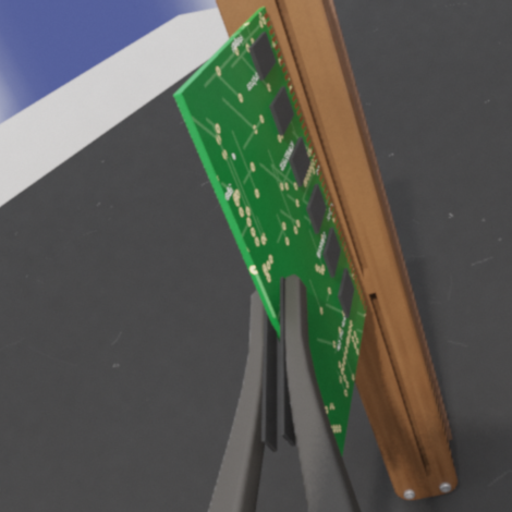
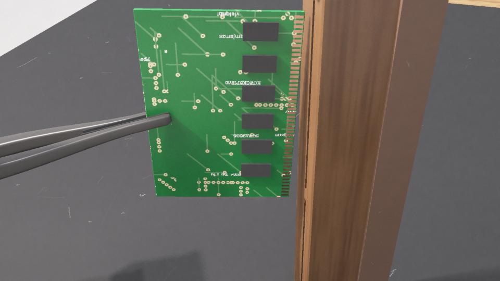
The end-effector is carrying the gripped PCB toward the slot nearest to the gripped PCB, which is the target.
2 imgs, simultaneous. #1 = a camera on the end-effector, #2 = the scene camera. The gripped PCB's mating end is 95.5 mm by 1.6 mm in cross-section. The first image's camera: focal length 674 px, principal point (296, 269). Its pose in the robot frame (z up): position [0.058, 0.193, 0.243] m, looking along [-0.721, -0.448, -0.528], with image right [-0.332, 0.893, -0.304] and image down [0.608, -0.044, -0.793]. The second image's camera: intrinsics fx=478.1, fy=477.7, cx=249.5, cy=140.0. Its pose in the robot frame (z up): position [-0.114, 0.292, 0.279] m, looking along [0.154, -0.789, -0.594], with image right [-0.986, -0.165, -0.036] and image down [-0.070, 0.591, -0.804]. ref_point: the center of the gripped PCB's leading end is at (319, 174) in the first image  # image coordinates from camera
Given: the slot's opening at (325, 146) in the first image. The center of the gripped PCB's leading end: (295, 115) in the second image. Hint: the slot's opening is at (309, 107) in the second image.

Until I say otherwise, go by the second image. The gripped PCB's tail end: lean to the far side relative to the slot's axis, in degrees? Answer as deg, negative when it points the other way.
6.2

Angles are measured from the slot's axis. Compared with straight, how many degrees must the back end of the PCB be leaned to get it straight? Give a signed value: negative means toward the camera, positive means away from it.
-6.2°

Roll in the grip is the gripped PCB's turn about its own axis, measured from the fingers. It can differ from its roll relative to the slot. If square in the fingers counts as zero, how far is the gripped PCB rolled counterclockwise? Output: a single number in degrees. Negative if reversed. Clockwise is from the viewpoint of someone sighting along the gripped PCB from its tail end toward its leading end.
-8.8

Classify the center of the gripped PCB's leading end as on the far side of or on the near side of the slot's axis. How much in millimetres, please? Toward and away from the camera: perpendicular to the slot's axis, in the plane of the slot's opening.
6.2 mm to the far side

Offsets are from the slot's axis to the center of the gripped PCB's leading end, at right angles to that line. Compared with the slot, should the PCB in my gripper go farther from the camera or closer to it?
It should go closer to the camera.

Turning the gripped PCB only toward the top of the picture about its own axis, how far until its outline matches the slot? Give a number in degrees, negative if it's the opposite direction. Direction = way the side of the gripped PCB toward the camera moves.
-1.2

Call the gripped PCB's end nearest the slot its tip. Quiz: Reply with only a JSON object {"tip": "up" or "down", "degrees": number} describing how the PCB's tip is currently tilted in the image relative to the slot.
{"tip": "down", "degrees": 8.0}

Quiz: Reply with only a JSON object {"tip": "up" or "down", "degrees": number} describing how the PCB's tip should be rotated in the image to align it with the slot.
{"tip": "up", "degrees": 8.0}
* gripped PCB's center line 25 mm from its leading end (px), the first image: (304, 216)
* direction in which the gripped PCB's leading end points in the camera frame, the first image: [0.18, -0.55, 0.82]
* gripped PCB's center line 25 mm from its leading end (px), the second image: (239, 115)
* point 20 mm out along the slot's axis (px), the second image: (264, 113)
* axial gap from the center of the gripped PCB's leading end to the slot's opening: 4.9 mm
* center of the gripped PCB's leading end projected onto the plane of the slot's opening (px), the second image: (306, 114)
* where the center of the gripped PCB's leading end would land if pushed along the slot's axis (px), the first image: (318, 167)

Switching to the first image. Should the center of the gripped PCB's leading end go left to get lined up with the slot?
no

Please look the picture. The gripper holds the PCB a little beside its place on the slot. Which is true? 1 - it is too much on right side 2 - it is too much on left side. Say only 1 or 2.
2
